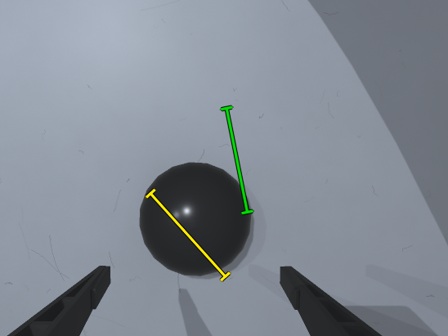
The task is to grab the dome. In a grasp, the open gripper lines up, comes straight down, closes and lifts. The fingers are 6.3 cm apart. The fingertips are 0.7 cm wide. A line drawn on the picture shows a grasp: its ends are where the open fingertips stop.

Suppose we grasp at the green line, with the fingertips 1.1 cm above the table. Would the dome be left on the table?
Yes.
